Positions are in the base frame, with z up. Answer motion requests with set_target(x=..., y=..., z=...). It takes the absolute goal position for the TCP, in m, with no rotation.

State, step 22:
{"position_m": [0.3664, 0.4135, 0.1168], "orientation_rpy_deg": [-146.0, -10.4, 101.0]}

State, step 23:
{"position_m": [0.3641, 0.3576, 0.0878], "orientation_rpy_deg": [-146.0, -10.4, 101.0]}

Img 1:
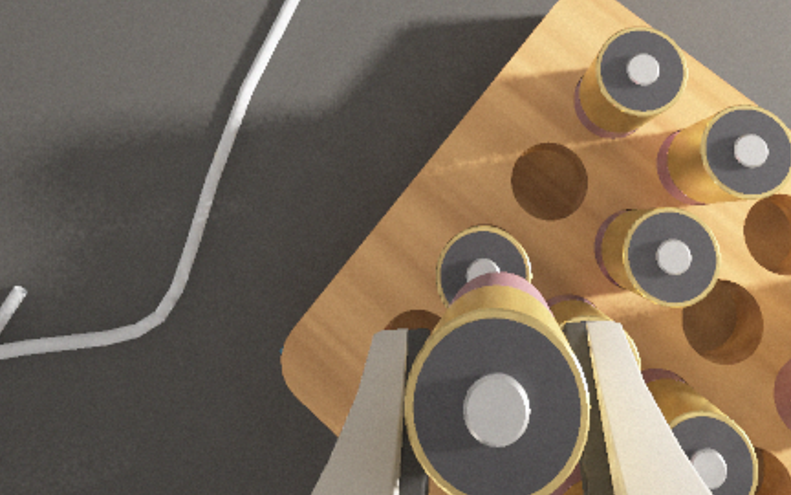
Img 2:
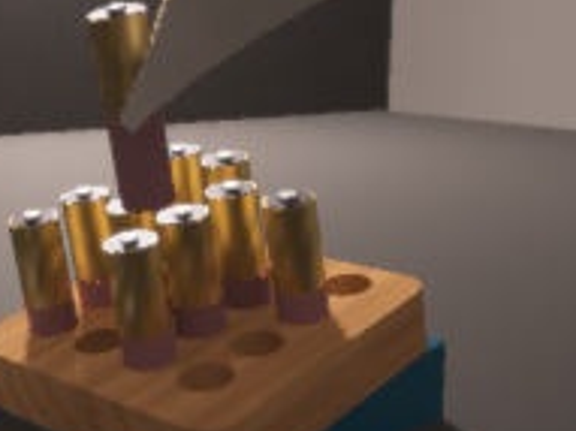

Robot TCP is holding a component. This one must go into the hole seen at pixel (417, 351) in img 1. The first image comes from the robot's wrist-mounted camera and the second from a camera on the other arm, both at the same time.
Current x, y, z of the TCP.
[0.3641, 0.3576, 0.0878]
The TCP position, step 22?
[0.3664, 0.4135, 0.1168]
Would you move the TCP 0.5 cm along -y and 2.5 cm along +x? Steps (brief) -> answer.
Now at [0.3641, 0.3576, 0.0878]
Move by [0.0250, -0.0050, 0.0000]
x: 0.3641 + 0.0250 = 0.3891
y: 0.3576 - 0.0050 = 0.3526
z: 0.0878 + 0.0000 = 0.0878
Answer: set_target(x=0.3891, y=0.3526, z=0.0878)
